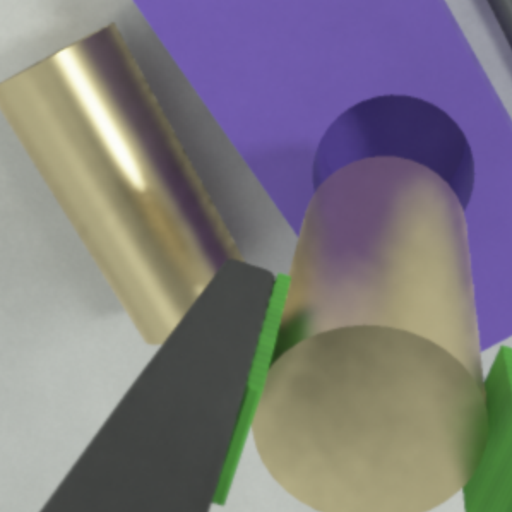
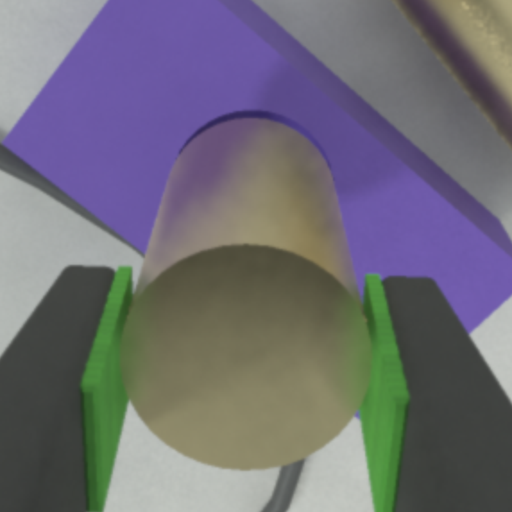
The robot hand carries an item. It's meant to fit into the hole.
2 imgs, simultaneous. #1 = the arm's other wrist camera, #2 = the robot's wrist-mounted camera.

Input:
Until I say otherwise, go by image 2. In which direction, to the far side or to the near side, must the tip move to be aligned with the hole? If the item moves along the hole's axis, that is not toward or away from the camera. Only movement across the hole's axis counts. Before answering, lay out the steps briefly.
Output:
Image 2: tip at (249, 203), hole at (251, 191)
Image 1: tip at (384, 236), hole at (393, 177)
Let g be the gap along the axis, d the offset away from image 2's camera, and s the offset to the right in image 2
s ≈ -0.2 mm
In image 2 it looks 1.9 mm out along the axis: 0.32 g + 0.95 d = 1.9
In image 1 it looks 9.6 mm out along the axis: 0.29 g - 0.91 d - 0.3 s = 9.6
Solving: g = 19.0 mm, d = -4.4 mm
Final answer: Far side
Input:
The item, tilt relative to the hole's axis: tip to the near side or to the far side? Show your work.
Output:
If it were straight, the item would be seen about 19° from end-on
It's seen about 17° from end-on
Its tail end leans 19 - 17 = 2° to the near side, so its tip points to the far side
Final answer: Far side
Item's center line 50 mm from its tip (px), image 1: (371, 396)
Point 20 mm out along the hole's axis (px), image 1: (392, 214)
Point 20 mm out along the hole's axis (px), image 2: (250, 232)
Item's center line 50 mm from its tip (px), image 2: (245, 334)
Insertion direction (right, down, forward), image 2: [0.06, -0.47, 0.88]
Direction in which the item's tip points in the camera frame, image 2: [0.06, -0.43, 0.90]
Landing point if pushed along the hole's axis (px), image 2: (251, 167)
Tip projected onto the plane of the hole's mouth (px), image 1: (385, 200)
